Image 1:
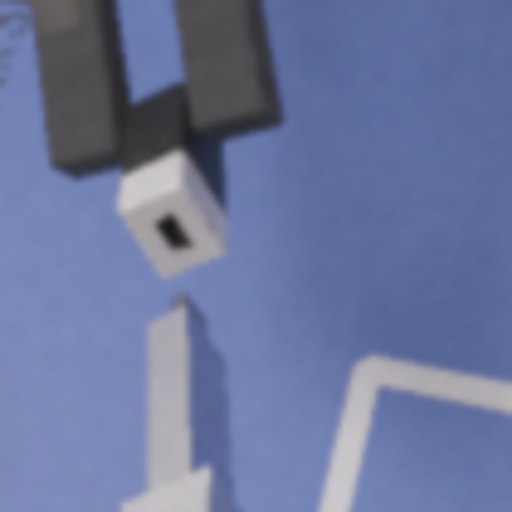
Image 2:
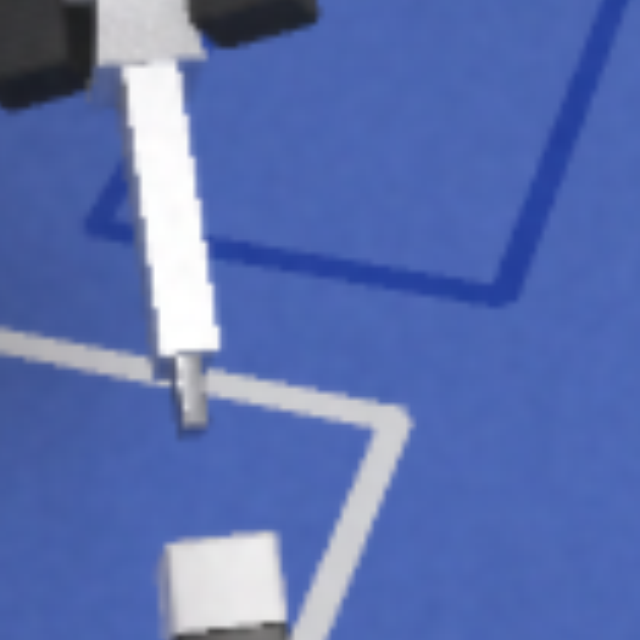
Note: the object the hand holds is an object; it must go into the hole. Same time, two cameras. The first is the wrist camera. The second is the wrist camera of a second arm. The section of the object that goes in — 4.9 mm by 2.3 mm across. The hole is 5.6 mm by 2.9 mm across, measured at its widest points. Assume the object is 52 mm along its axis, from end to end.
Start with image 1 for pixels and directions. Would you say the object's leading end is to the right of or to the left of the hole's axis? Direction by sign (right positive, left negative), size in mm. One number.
2
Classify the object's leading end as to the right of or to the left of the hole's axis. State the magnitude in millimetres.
Right, 2 mm
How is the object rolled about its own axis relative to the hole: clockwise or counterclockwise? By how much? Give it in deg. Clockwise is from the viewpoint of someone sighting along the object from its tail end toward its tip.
Can't tell exactly from this view: probably between 8 deg clockwise and 25 deg counterclockwise. A closer look or another angle would help.
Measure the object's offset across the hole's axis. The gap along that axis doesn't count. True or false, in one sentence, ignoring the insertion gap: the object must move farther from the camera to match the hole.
False, it must not move farther from the camera.
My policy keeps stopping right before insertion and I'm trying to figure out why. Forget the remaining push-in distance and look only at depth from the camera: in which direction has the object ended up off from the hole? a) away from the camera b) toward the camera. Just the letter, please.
a
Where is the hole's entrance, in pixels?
x=173, y=233
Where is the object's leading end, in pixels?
x=187, y=308
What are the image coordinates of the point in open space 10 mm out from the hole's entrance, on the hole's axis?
x=171, y=286
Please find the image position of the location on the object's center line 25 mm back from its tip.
x=191, y=475
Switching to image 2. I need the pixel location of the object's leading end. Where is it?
x=194, y=431
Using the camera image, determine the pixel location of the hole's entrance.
x=213, y=547
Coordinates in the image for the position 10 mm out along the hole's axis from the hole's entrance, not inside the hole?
x=198, y=420
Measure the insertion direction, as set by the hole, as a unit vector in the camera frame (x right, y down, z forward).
[0.13, 0.91, -0.38]
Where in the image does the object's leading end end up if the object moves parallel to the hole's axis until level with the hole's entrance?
x=209, y=554
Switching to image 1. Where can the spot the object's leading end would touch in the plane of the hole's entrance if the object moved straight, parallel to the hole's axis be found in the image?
x=188, y=255
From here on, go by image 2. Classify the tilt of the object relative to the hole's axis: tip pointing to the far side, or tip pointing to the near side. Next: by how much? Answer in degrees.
Near side, 2 deg
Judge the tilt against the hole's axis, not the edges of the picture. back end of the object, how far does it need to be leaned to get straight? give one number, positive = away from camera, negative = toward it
-2°
